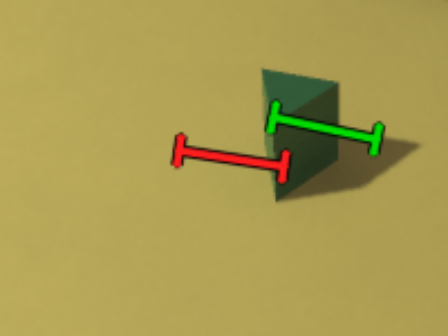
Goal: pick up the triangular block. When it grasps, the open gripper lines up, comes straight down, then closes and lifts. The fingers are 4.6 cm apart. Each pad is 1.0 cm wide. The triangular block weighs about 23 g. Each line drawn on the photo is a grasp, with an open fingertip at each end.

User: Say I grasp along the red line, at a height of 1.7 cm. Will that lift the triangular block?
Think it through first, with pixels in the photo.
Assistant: Open fingertips: [179, 150] and [283, 166]
Way in: a finger hits the triangular block at [288, 113].
Answer: No.
